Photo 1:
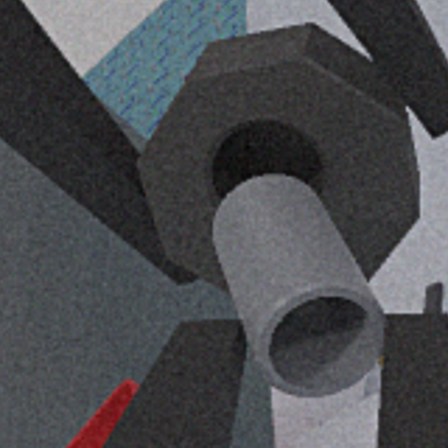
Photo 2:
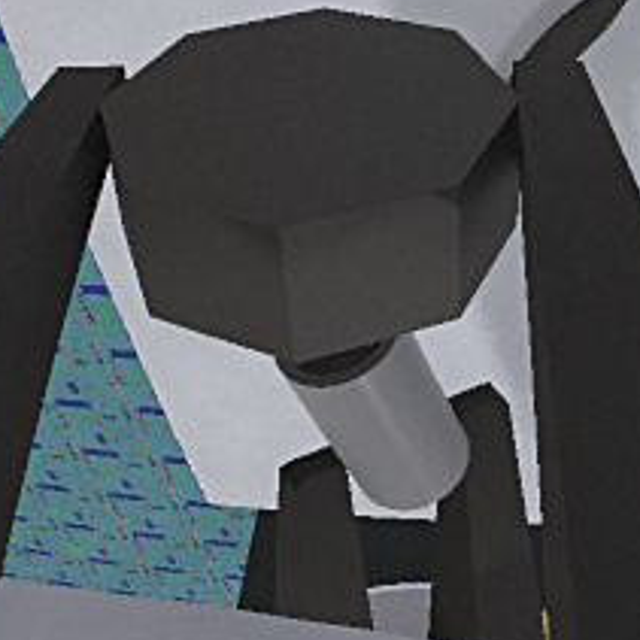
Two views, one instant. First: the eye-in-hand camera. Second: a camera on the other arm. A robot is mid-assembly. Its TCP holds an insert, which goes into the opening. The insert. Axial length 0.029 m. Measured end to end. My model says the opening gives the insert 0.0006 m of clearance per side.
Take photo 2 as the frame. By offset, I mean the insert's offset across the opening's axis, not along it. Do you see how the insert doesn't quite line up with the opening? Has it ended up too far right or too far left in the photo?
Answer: It's ended up too far right.
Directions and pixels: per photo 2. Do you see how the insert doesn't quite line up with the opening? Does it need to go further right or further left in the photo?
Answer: It needs to go further left.
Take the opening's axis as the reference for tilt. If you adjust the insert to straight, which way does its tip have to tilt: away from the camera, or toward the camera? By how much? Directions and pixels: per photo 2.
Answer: Away from the camera, 8 degrees
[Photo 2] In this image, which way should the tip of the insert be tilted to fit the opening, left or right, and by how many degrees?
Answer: Right, 17 degrees
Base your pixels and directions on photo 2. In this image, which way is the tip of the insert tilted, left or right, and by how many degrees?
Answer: Left, 17 degrees
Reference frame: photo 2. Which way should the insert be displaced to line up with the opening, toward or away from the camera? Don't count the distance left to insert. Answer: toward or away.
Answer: toward
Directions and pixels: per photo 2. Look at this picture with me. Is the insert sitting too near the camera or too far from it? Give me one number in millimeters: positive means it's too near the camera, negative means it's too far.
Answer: -1.4 mm
